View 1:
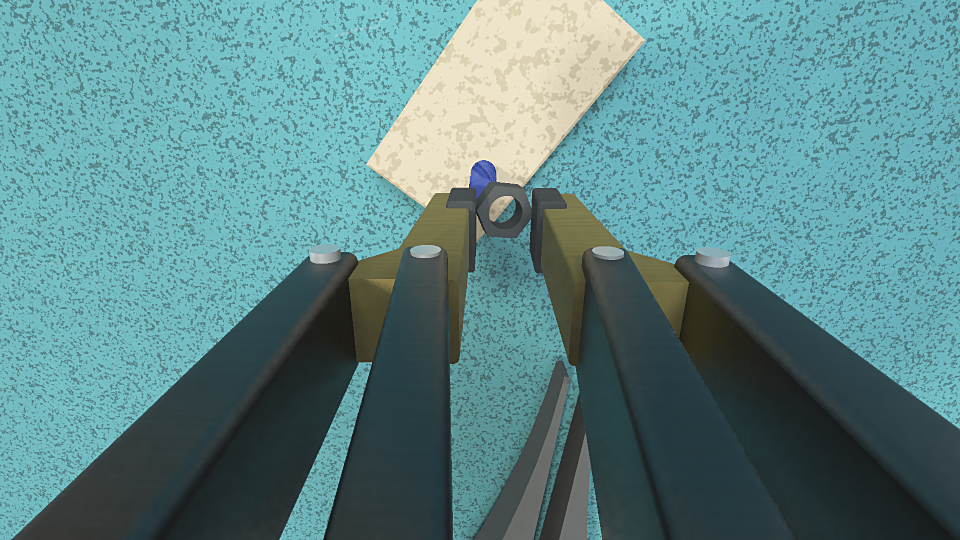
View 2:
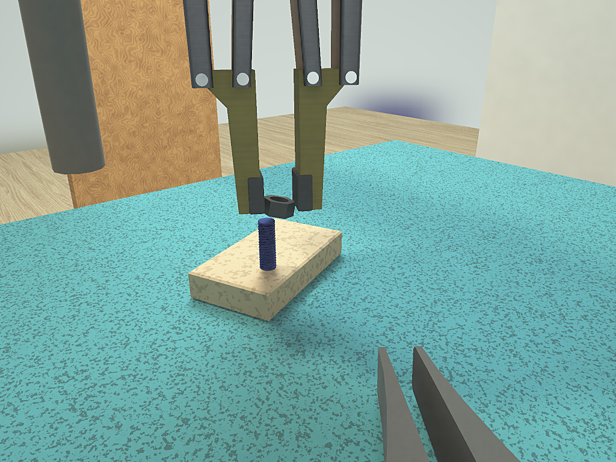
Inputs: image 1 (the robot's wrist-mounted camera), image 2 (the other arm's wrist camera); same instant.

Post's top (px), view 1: (482, 192)
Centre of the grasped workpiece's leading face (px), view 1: (499, 206)
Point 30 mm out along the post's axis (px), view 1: (481, 230)
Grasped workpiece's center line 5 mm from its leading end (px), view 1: (504, 211)
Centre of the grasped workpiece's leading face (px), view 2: (276, 213)
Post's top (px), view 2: (266, 220)
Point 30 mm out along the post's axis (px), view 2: (263, 155)
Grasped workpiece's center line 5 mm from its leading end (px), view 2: (278, 203)
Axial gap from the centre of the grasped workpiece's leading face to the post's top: 3.9 mm
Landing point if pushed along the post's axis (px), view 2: (277, 222)
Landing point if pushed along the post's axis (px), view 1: (499, 202)

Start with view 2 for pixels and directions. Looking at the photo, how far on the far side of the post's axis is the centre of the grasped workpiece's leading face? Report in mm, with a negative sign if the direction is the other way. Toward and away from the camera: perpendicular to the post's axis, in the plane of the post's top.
-2.3

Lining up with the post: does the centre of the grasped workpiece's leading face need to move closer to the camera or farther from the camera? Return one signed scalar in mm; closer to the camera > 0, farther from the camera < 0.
-2.3

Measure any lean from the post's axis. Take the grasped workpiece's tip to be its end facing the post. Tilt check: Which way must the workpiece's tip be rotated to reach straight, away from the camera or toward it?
The tip must be rotated 5° away from the camera.

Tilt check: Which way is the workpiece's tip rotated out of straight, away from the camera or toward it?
The tip is rotated 5° toward the camera.

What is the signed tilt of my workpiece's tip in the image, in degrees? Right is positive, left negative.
-11°

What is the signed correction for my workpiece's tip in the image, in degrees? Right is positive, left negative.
11°

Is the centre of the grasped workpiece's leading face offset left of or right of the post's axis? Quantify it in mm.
4.8 mm right

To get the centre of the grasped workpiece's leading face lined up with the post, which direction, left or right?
Left

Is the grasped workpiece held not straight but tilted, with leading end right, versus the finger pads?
No

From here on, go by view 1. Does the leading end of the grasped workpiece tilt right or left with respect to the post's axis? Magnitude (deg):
11° left
